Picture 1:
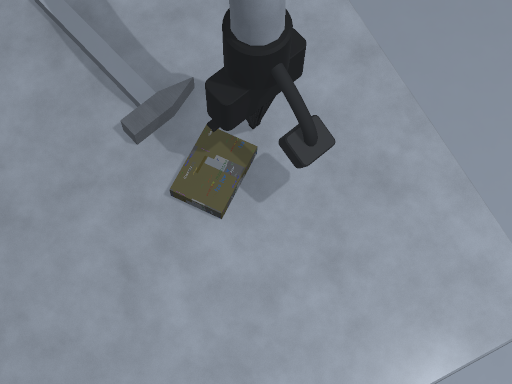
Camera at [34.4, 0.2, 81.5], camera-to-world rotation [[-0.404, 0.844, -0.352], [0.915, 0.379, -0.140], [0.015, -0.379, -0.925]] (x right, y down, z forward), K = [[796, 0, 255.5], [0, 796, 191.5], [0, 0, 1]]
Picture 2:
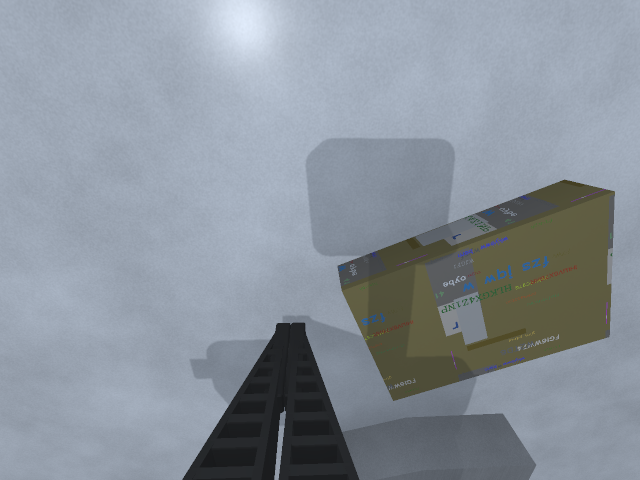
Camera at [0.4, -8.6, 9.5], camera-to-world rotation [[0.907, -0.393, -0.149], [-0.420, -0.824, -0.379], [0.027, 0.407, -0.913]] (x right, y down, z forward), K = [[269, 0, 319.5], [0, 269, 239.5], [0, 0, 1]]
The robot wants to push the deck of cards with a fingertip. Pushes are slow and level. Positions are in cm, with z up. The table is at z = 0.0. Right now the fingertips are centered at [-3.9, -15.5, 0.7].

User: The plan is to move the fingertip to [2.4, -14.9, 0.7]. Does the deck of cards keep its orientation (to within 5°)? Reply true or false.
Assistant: false

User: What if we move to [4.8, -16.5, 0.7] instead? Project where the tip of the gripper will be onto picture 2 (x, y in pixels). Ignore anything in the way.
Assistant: [503, 271]
